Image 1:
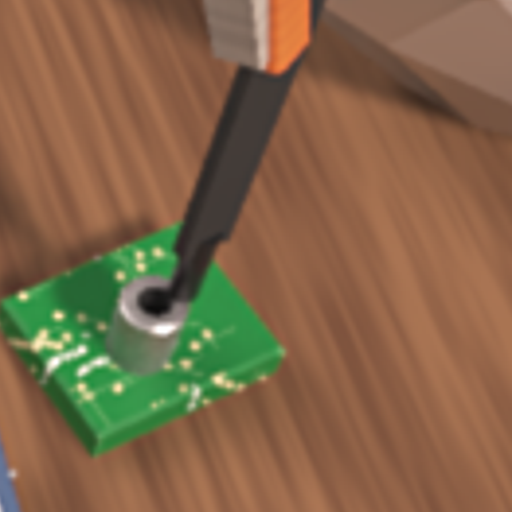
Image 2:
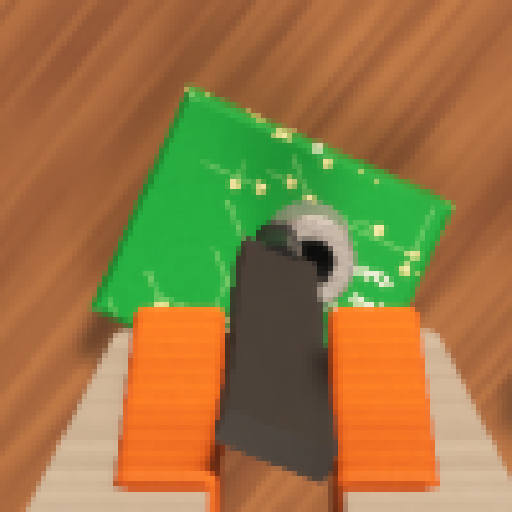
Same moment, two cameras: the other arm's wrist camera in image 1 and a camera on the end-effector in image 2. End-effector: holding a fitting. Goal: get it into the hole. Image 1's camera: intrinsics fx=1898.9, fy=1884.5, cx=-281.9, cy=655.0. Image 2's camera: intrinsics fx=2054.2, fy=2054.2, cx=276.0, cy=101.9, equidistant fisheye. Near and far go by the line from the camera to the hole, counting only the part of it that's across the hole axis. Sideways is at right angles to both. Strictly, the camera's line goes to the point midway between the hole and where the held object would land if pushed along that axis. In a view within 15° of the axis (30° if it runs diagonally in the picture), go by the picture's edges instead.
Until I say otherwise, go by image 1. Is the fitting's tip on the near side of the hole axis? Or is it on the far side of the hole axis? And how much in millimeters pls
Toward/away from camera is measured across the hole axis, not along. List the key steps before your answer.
Tip at x=183, y=290, hole at x=155, y=301
Gap along the axis ≈ 0.6 mm
Pushed straight in, it lands at x=182, y=293
Its miss has a component of 16.0 px to the far side
Scale that way ≈ 5.98 px/mm
Offset = 16.0 / 5.98 = 2.7 mm
So: Far side, 2.7 mm

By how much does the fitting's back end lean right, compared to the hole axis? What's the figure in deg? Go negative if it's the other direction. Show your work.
Tip at x=183, y=290
30 mm back along its center line: x=239, y=144
If it were straight, that would be at x=239, y=144
The difference has a component of 0.0 px left
At about 8.37 px/mm, that's 0.0 / 8.37 = 0.0 mm
Its back end leans asin(0.0 / 30) = 0° that way
So: 0
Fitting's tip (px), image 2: x=276, y=242
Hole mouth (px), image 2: x=309, y=262
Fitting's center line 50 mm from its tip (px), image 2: x=276, y=351
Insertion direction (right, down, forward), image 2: [0.00, -0.10, 1.00]
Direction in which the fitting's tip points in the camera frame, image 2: [0.00, -0.10, 1.00]
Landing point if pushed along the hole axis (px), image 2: x=276, y=241
